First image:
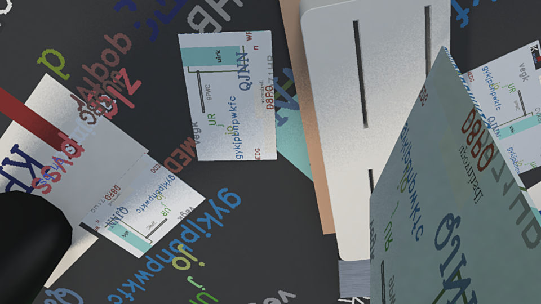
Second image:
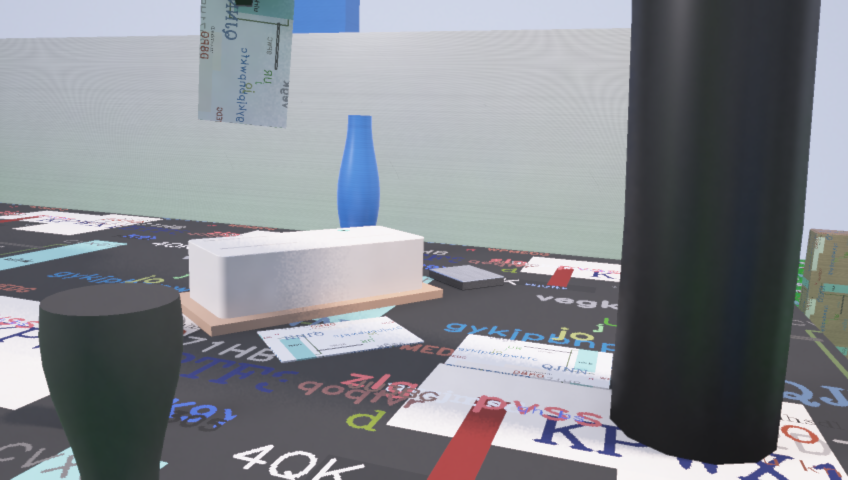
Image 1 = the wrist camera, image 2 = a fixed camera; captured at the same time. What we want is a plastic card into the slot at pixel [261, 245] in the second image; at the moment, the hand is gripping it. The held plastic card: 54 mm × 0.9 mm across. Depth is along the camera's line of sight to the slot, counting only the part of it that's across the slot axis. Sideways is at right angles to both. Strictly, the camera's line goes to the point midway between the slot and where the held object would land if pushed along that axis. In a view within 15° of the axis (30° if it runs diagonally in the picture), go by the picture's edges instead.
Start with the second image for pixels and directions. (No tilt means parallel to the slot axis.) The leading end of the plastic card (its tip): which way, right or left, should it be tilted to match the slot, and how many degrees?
Right, 3°
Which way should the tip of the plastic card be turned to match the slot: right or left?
Right
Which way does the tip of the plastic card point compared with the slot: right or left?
Left
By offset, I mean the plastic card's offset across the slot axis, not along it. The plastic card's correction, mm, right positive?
11.2 mm
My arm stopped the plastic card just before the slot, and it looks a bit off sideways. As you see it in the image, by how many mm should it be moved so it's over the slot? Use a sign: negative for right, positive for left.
-11.2 mm
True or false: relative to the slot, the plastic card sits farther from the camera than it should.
False
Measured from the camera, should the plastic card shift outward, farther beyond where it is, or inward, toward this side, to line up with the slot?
Outward
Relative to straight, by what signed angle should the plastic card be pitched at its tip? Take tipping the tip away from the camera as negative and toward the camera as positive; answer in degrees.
+9°
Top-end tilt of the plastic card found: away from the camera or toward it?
The top end is tilted 9° toward the camera.
